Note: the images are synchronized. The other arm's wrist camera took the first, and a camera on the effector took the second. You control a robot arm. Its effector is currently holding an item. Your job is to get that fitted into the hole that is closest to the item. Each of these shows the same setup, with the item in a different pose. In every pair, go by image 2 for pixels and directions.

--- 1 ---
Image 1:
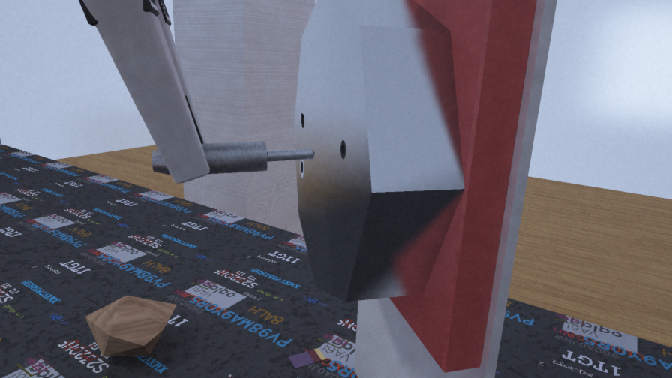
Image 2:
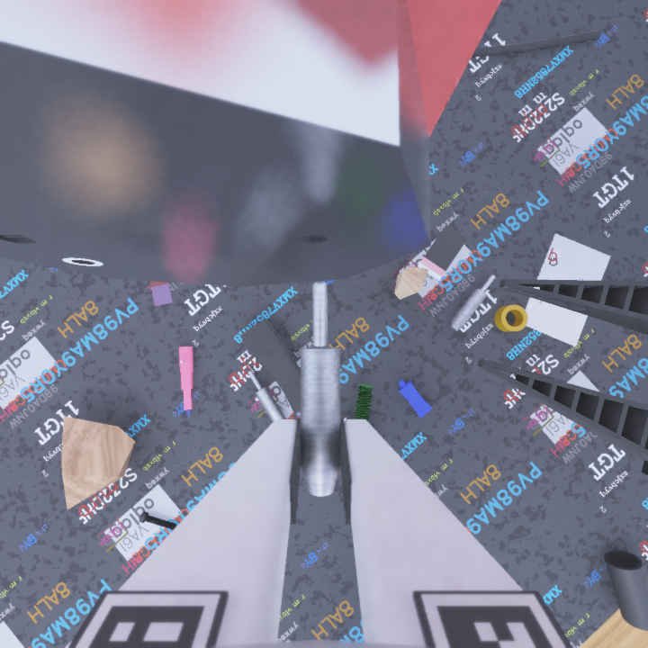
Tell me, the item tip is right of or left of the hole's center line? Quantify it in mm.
right, 1.6 mm
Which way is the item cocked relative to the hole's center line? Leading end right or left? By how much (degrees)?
0°
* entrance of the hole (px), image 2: (314, 239)
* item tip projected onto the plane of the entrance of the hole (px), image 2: (320, 240)

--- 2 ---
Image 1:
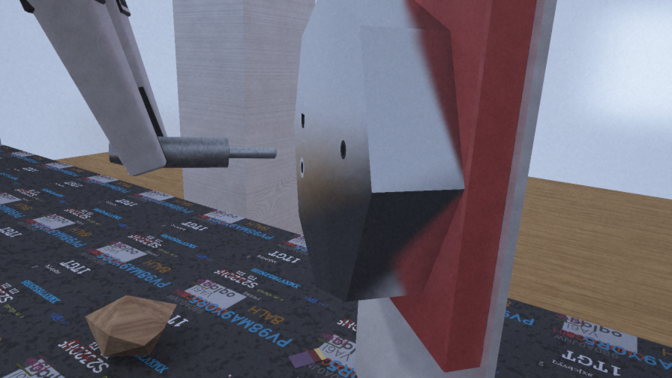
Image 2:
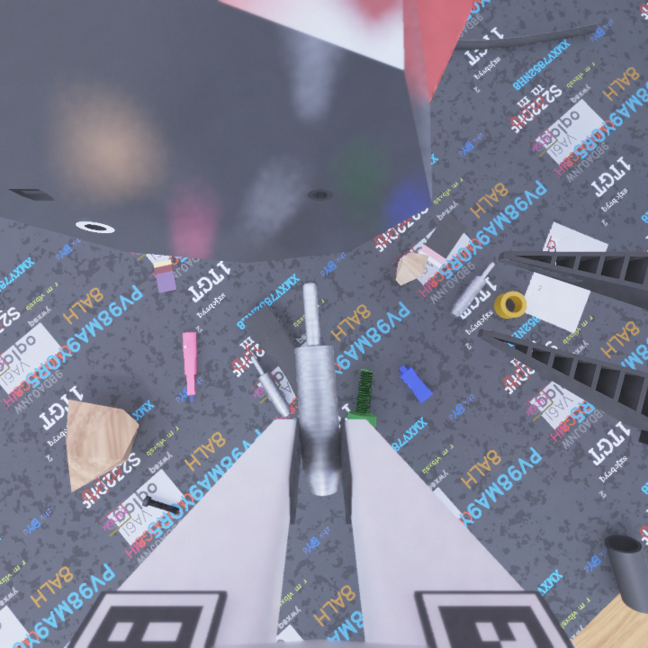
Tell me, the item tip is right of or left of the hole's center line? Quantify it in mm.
left, 3.1 mm
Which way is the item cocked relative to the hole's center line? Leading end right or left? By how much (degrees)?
left, 4°
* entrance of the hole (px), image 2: (320, 195)
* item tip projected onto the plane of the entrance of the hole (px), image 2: (309, 197)

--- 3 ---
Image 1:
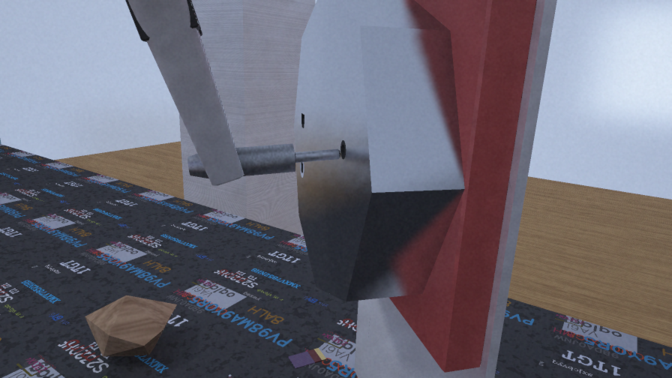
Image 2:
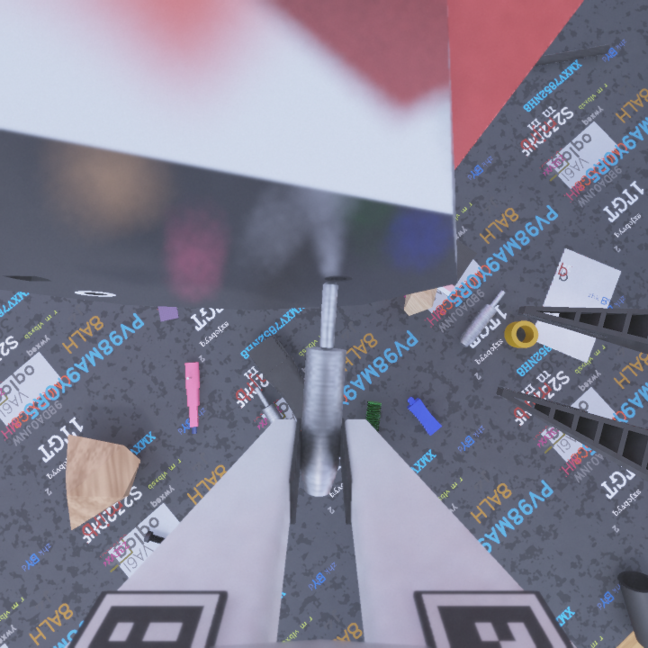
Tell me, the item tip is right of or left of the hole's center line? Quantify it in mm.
left, 2.1 mm
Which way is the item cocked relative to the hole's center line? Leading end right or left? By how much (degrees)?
right, 4°
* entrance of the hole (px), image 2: (338, 278)
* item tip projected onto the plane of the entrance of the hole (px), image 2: (330, 280)

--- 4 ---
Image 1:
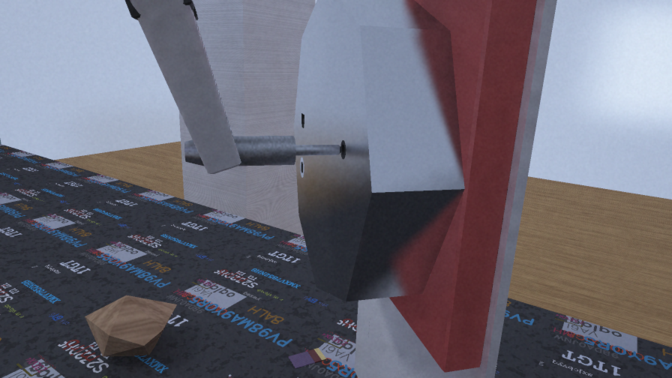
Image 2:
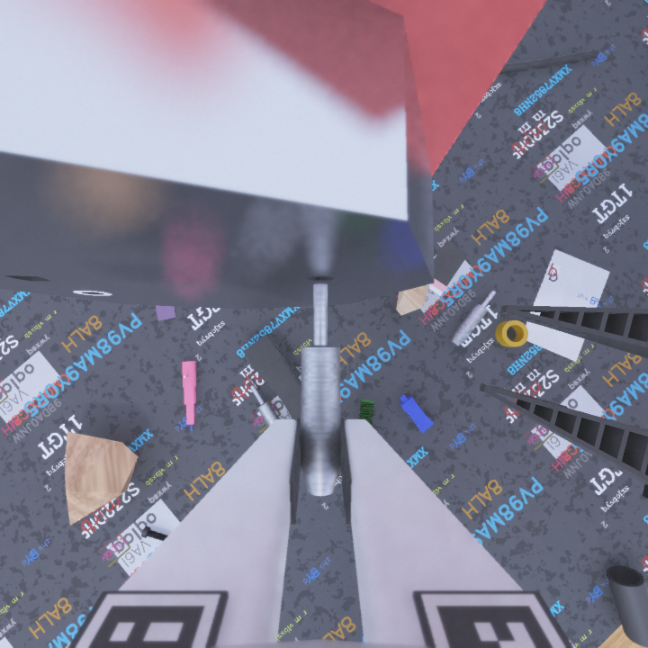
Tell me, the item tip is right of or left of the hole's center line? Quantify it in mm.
0.0 mm
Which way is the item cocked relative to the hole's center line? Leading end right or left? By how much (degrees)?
0°
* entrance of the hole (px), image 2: (320, 278)
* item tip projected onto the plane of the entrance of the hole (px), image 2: (320, 278)

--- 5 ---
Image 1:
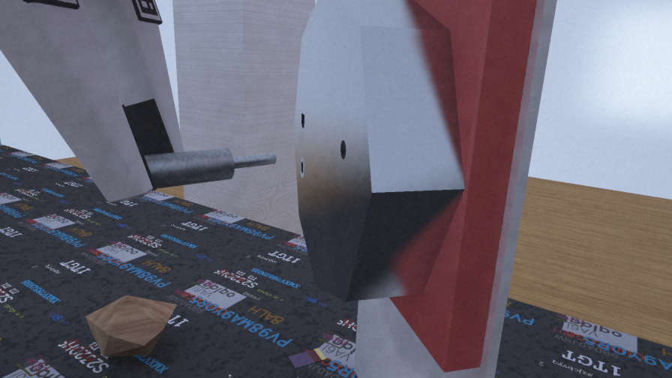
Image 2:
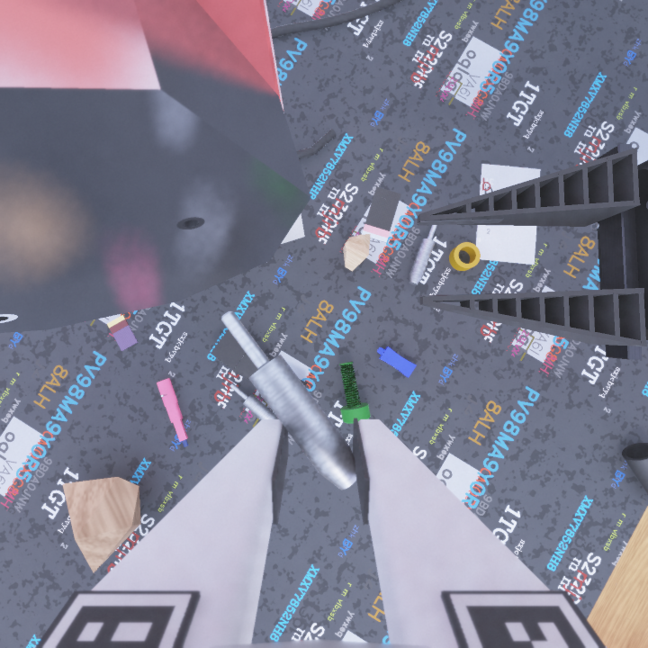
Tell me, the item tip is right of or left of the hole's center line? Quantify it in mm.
right, 2.1 mm
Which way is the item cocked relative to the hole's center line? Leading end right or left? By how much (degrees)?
left, 19°
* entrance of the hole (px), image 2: (190, 223)
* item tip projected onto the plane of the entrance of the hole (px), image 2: (199, 225)

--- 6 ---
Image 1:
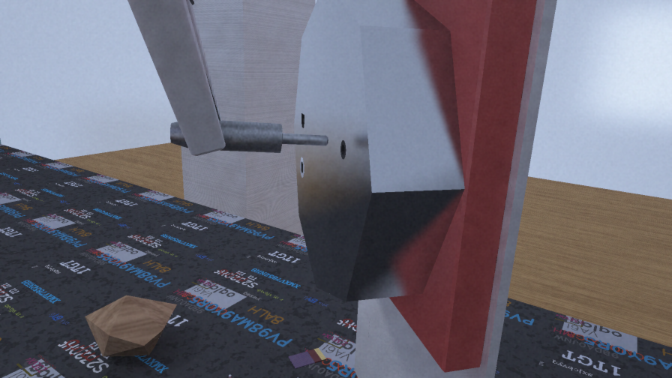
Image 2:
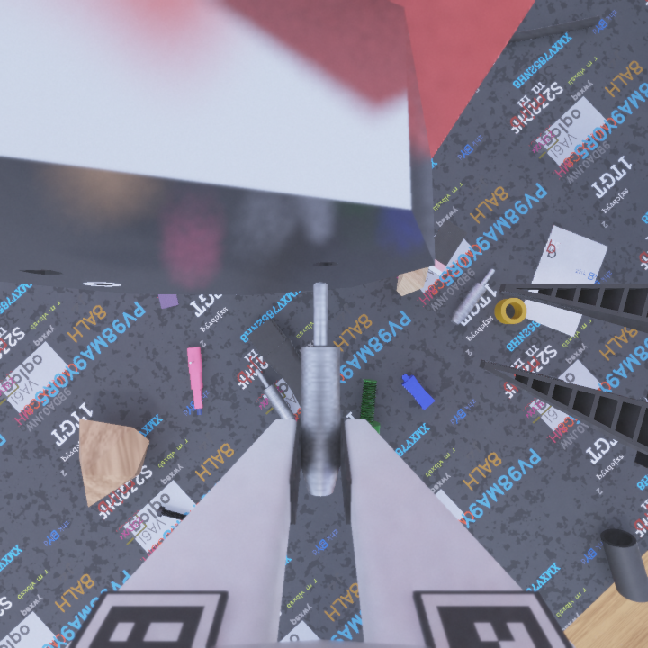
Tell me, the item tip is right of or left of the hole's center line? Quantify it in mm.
left, 1.6 mm
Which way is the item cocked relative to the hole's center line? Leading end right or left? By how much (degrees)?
right, 2°
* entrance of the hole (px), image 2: (325, 264)
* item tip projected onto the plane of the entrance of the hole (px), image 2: (320, 262)
